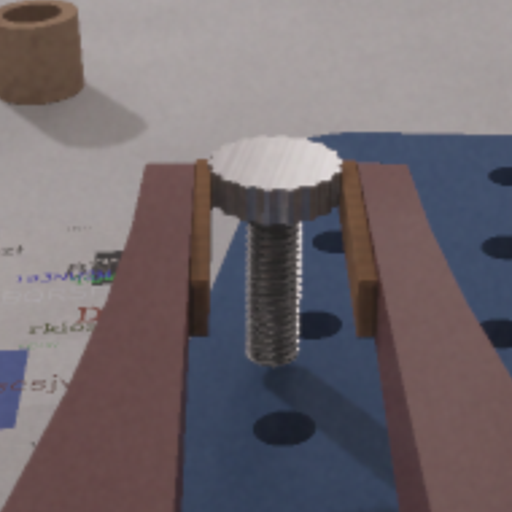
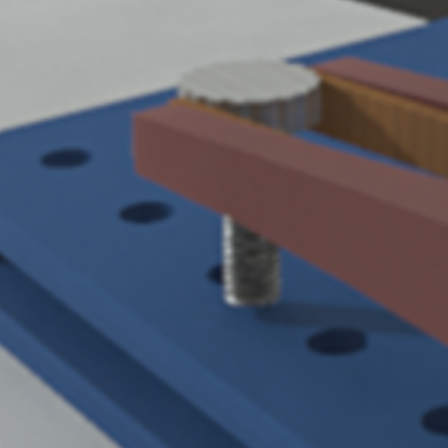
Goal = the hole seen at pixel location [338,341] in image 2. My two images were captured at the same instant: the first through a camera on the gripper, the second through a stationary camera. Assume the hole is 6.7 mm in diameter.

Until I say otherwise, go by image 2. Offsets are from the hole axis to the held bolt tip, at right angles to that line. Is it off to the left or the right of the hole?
left
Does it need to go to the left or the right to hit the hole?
right
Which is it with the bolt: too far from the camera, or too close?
Too far from the camera, 9 mm.
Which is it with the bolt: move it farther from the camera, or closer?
Move it closer to the camera, 9 mm.
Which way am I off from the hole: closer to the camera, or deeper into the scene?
Deeper into the scene.
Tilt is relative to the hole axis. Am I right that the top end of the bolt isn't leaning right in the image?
No
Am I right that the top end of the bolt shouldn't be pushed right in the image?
Yes
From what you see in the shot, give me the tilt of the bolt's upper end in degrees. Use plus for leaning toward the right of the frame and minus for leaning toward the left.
3°
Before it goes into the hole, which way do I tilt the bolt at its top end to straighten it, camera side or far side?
Camera side
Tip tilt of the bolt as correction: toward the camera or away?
As correction, the tip should be tilted 2° away from the camera.
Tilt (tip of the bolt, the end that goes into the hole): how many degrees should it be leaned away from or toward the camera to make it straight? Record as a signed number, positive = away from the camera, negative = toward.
2°
